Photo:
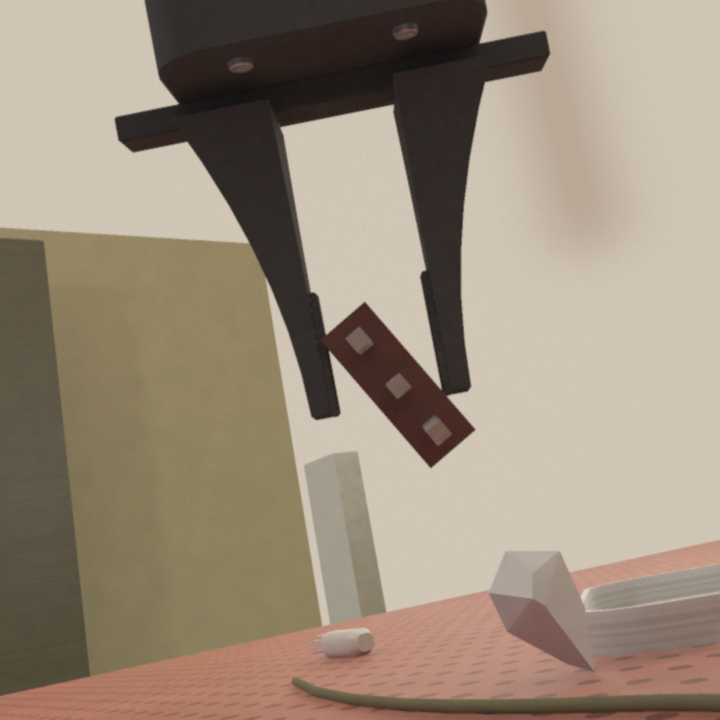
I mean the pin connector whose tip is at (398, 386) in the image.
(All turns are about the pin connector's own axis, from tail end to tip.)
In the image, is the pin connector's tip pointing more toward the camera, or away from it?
Toward

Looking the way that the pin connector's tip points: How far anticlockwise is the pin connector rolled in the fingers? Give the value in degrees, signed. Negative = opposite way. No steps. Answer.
-30

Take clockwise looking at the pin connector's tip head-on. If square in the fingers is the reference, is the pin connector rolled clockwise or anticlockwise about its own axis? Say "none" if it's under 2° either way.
Anticlockwise
